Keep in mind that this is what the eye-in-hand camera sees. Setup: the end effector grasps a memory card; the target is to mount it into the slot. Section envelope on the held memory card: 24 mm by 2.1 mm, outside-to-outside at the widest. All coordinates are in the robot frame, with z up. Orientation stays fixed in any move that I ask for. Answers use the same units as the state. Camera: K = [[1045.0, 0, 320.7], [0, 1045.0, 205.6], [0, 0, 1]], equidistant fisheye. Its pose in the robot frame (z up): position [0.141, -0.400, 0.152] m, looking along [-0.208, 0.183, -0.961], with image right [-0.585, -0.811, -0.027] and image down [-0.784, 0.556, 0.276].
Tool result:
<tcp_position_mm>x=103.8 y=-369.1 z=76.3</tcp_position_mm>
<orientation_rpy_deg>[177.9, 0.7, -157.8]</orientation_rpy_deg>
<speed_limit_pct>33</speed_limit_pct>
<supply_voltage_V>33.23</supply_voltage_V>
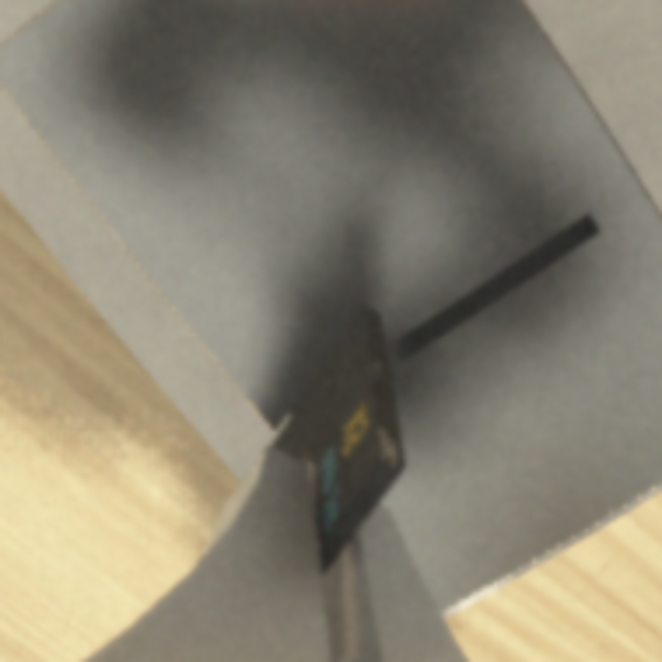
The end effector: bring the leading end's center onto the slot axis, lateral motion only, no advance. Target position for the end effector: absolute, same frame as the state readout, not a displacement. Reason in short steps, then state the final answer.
Now at x=103.8 y=-369.1 z=76.3
Move by x=-1.4 y=-22.0 z=0.0
x: 103.8 - 1.4 = 102.4
y: -369.1 - 22.0 = -391.1
z: 76.3 + 0.0 = 76.3
So: x=102.4 y=-391.1 z=76.3
